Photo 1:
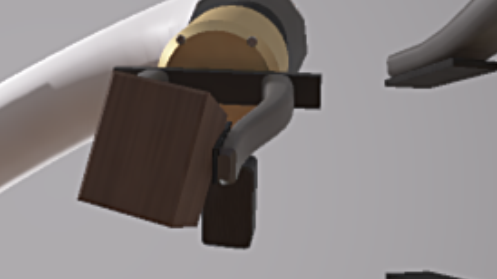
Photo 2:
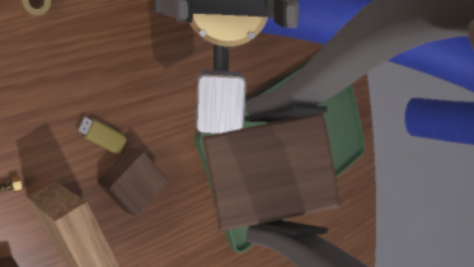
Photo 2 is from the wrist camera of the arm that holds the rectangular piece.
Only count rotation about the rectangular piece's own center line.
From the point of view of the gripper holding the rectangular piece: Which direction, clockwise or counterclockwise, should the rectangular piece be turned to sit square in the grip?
clockwise

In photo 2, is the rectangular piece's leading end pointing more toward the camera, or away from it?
away

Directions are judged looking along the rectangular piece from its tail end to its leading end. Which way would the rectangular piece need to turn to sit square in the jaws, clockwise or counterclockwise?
clockwise
